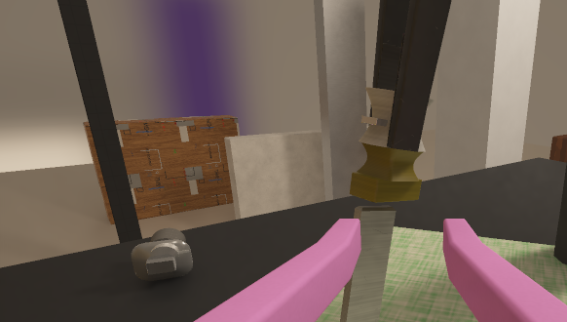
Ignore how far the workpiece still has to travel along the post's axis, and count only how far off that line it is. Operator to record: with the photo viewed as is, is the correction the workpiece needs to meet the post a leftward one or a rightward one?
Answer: Leftward
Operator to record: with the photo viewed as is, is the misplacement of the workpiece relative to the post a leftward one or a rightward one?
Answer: Rightward
